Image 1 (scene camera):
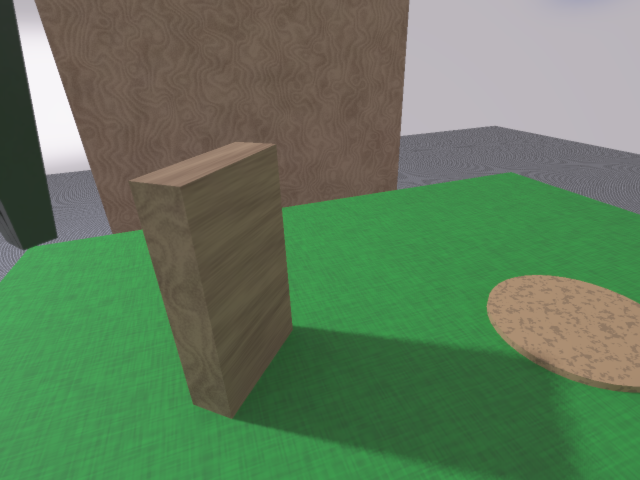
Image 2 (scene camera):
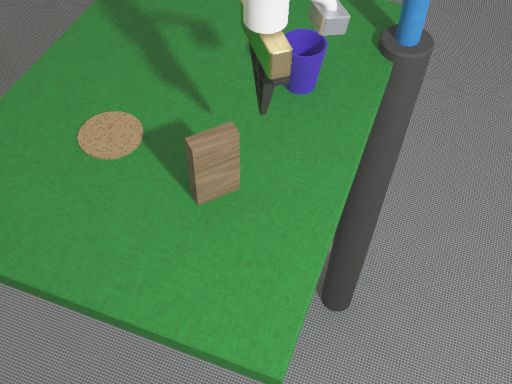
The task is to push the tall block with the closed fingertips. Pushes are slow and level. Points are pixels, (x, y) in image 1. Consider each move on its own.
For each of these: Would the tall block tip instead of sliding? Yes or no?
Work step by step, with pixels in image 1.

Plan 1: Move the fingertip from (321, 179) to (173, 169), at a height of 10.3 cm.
Center of mass: (233, 276)
The push is 10.3 cm up, and the edge of the base is 1.1 cm past the center of mass.
Tipping takes table friction over about 0.1, and most tables have more.
Answer: Yes

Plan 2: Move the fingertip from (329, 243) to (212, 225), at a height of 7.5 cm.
Center of mass: (233, 276)
The push is 7.5 cm up, and the edge of the base is 1.1 cm past the center of mass.
Tipping takes table friction over about 0.1, and most tables have more.
Answer: Yes
